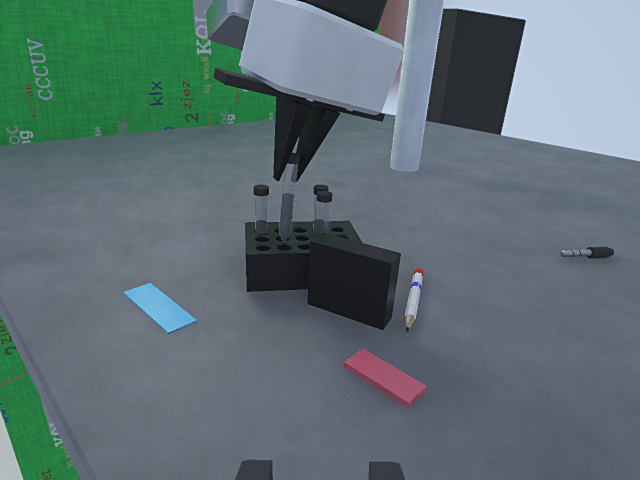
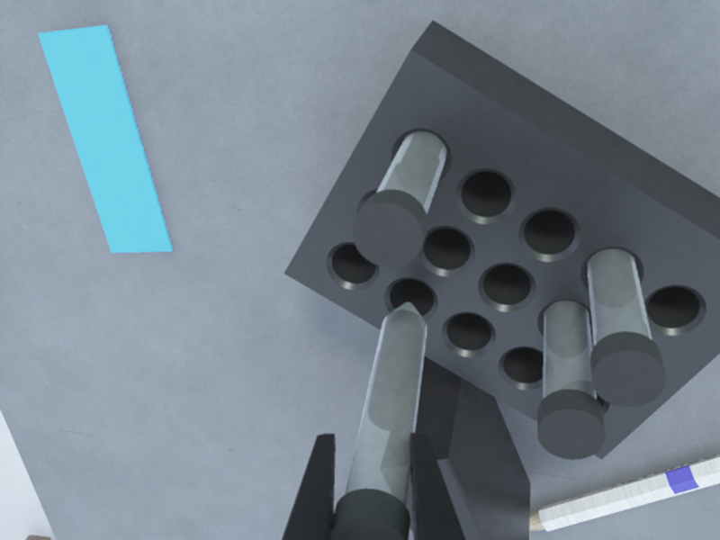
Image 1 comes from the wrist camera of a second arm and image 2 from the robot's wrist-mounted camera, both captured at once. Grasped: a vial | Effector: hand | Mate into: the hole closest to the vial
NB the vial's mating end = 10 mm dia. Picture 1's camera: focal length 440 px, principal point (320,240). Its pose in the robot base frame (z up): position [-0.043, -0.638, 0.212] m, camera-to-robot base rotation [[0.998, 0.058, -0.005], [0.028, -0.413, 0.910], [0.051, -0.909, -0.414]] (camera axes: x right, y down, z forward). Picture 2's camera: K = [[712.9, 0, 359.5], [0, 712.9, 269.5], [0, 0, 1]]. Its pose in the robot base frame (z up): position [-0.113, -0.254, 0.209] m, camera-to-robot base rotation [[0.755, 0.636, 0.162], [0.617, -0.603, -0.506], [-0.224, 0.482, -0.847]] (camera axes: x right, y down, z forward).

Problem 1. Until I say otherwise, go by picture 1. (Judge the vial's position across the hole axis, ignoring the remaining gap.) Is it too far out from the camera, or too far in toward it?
Too far out from the camera, 1 mm.

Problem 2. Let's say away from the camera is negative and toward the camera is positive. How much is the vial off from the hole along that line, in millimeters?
-1 mm

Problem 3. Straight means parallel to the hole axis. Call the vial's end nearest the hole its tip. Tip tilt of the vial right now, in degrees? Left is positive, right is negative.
+4°

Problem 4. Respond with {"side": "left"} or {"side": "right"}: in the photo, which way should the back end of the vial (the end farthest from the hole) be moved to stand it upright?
{"side": "left"}

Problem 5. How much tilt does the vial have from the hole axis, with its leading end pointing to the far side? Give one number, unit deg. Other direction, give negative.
-2

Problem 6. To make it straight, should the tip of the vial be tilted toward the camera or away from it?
The tip should be tilted 2° away from the camera.
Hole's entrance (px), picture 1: (284,246)
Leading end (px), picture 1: (283,241)
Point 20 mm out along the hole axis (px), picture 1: (284,222)
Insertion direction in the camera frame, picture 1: [-0.05, 0.91, 0.41]
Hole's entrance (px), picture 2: (410,300)
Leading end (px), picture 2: (408,306)
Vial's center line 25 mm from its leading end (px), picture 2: (396,373)
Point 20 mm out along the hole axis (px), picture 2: (395,349)
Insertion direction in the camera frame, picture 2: [0.22, -0.48, 0.85]
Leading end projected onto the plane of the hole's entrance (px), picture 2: (411,298)
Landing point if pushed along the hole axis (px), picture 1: (283,246)
